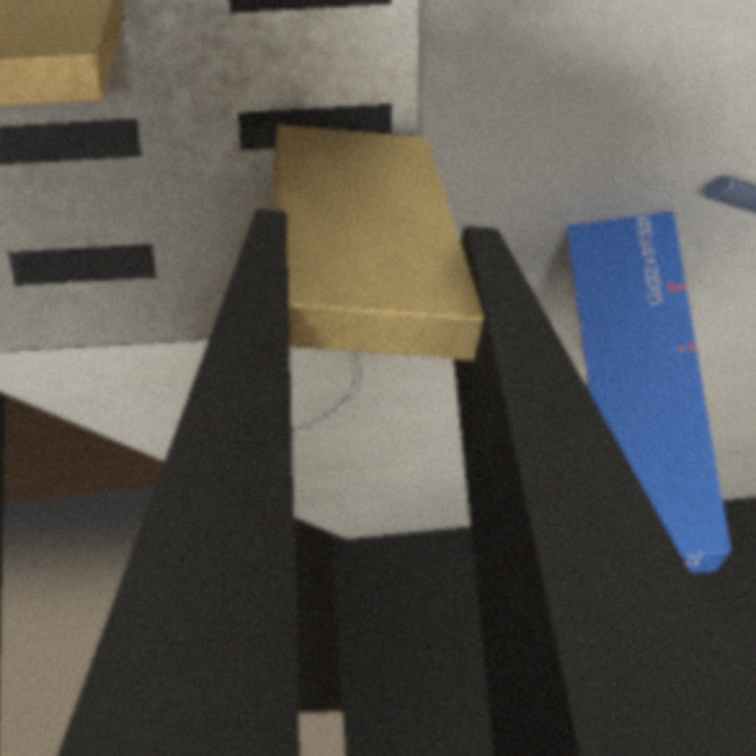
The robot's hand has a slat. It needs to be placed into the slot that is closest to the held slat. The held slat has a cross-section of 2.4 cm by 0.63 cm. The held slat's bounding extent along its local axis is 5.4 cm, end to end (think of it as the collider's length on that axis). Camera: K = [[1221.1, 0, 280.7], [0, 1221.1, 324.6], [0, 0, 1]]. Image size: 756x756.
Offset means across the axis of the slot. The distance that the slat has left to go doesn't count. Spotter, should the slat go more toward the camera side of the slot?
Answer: Yes
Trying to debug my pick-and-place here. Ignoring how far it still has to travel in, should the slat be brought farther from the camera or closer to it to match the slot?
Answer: Closer
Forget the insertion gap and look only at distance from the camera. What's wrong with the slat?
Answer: Too far from the camera.
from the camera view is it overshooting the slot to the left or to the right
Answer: to the right
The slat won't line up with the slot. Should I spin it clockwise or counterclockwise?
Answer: Spin it 9° counterclockwise.
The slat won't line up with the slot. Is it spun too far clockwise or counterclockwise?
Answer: It's spun 9° too far clockwise.
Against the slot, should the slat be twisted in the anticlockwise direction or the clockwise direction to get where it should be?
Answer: anticlockwise
